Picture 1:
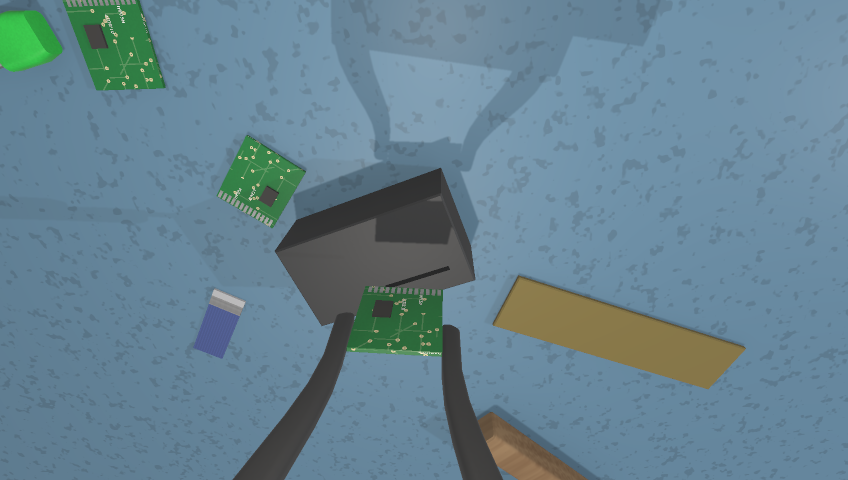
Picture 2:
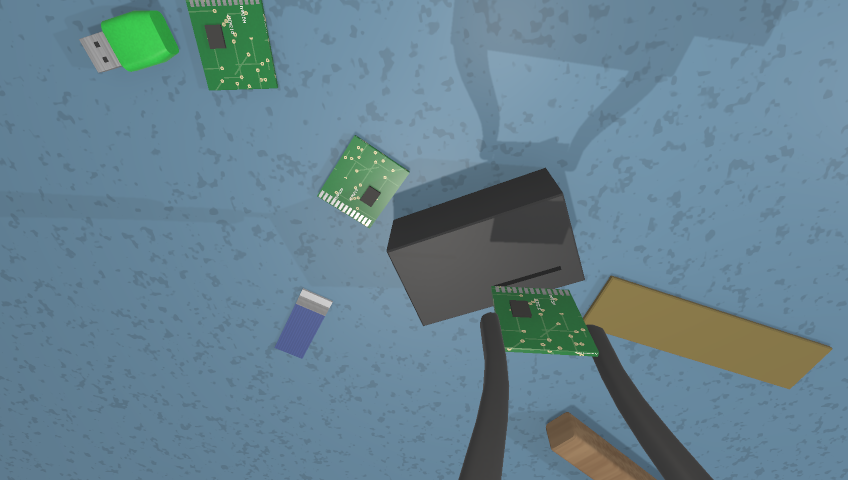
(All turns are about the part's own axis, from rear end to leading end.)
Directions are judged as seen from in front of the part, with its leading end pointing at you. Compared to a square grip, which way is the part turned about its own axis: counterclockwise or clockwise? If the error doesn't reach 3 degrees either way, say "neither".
Clockwise

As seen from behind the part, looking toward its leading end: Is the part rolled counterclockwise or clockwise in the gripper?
Counterclockwise

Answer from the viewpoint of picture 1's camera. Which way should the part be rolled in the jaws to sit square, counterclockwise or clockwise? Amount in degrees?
Clockwise, 6 degrees

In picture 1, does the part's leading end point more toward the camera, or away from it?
Away
